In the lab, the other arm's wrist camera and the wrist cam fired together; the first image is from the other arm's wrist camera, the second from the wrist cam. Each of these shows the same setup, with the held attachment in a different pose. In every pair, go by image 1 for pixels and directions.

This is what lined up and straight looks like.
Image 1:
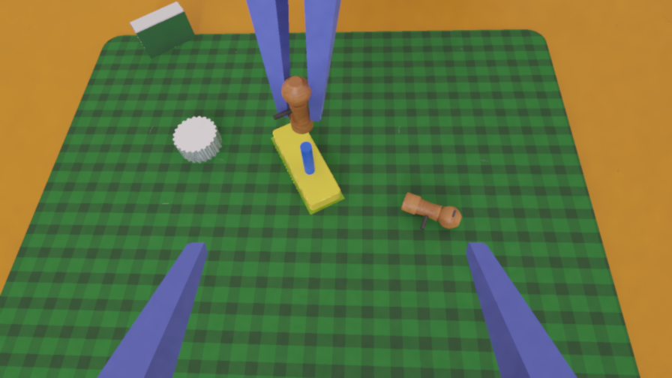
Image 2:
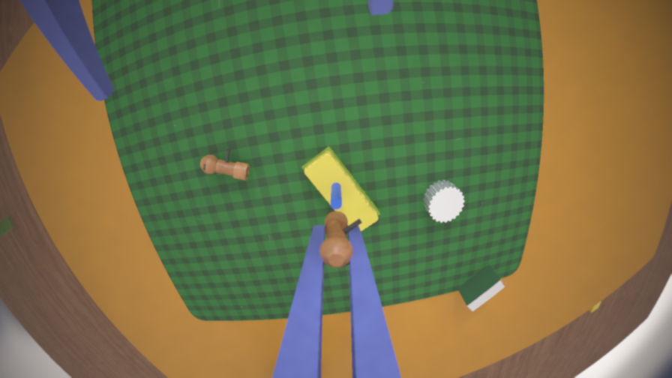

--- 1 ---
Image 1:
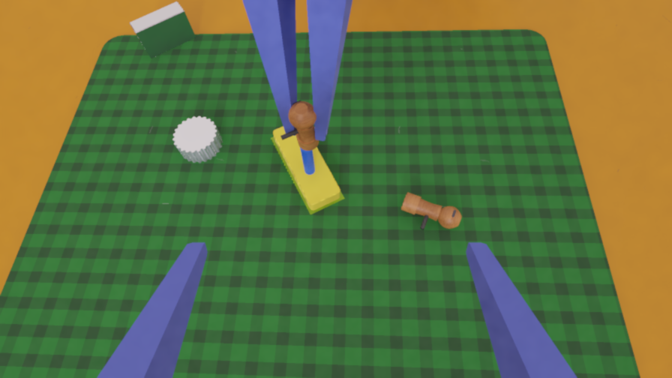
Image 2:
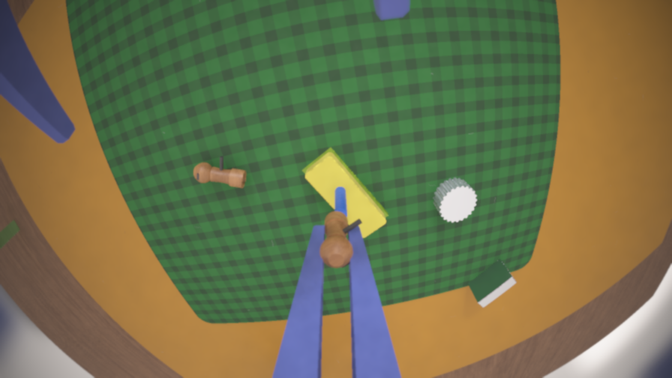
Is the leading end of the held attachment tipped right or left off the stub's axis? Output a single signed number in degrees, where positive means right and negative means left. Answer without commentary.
2
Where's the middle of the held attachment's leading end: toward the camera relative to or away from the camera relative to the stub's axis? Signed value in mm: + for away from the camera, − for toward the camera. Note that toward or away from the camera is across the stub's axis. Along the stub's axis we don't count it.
-2.2

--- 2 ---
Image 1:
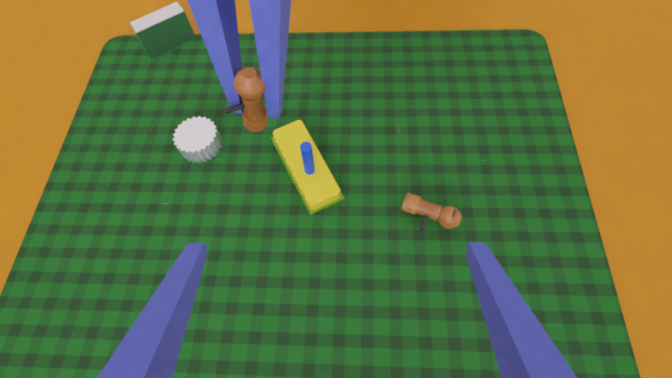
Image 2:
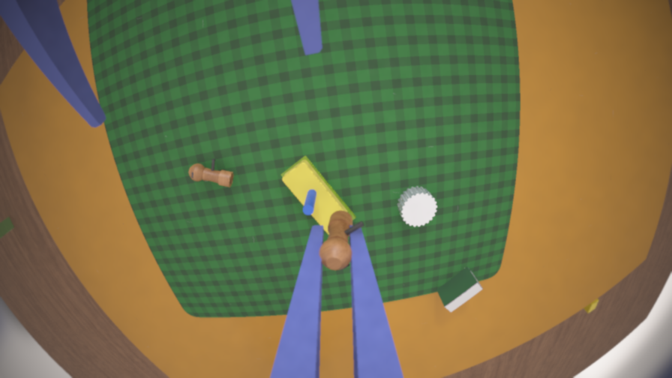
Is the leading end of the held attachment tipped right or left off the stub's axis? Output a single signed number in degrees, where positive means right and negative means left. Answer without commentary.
-7

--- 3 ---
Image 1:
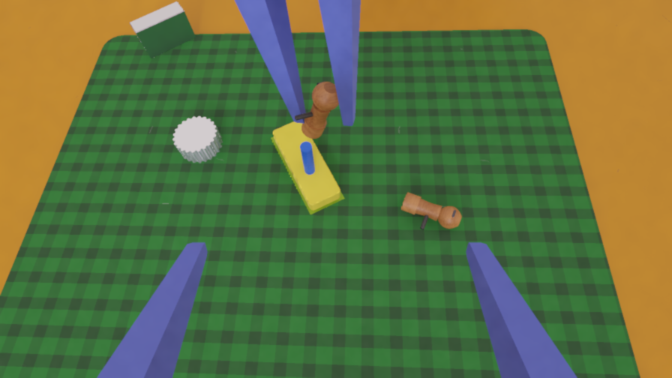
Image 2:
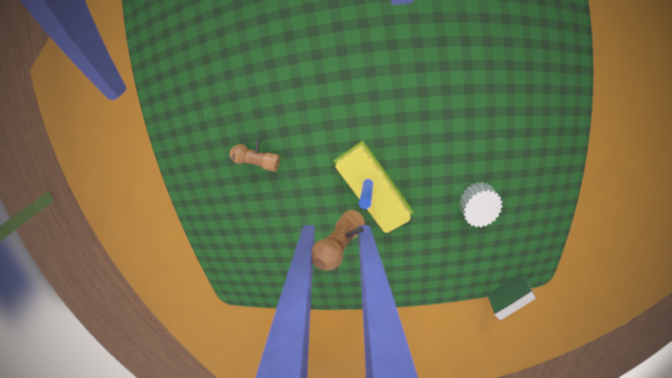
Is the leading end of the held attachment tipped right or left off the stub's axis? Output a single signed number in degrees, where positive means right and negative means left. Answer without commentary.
-18

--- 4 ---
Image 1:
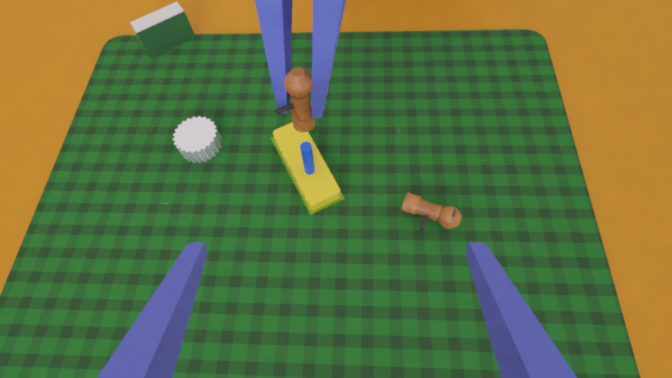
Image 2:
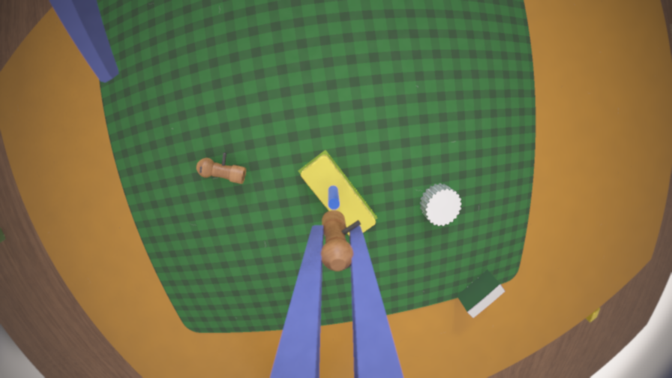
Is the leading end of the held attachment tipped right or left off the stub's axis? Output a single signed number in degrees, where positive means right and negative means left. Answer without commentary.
-1
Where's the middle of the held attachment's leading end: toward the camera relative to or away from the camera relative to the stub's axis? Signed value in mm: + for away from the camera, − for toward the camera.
1.2
